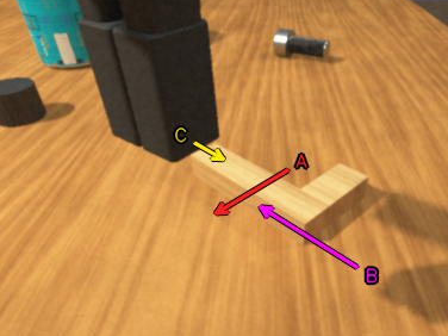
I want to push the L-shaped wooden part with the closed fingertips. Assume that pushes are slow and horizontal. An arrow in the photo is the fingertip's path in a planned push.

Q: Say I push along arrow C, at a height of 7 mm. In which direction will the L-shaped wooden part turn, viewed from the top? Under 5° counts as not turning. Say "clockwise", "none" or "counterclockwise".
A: none
